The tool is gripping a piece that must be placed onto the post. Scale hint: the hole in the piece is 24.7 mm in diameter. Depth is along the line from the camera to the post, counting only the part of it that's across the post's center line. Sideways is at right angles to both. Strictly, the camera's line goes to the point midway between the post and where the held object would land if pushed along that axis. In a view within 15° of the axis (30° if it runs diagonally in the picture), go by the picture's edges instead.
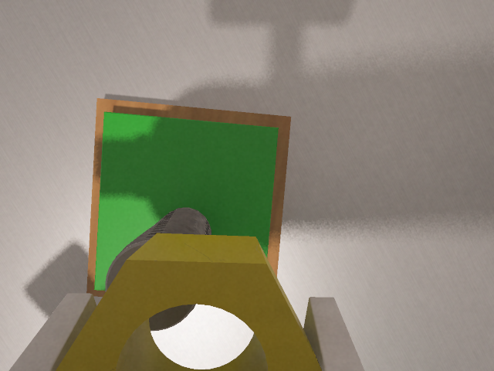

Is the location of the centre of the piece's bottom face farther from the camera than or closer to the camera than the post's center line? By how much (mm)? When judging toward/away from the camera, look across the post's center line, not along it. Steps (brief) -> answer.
Leading end at (203, 317), post at (152, 287)
Gap along the axis ≈ 6.1 mm
Pushed straight on, it lands at (205, 305)
Its miss has a component of 0.7 px farther from the camera
Scale that way ≈ 3.98 px/mm
Offset = 0.7 / 3.98 = 0.2 mm
=> Farther, 0.2 mm

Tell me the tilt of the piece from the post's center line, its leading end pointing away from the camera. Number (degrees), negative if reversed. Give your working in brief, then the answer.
If it were straight, the piece would be seen about 27° from end-on
It's seen about 27° from end-on
Its back end leans 27 - 27 = 0°
=> 0

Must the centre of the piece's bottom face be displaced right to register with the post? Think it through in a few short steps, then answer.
Leading end at (203, 317), post at (152, 287)
Gap along the axis ≈ 6.1 mm
Pushed straight on, it lands at (205, 305)
Its miss has a component of 56.1 px right
Scale that way ≈ 4.05 px/mm
Offset = 56.1 / 4.05 = 13.9 mm
=> No

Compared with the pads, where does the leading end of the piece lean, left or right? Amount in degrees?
Left, 3 degrees

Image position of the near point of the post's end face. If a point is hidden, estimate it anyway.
(167, 246)

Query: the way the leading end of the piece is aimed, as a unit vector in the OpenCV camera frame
[-0.06, -0.05, 1.00]

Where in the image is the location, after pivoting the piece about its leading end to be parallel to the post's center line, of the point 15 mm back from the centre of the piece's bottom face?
(197, 358)
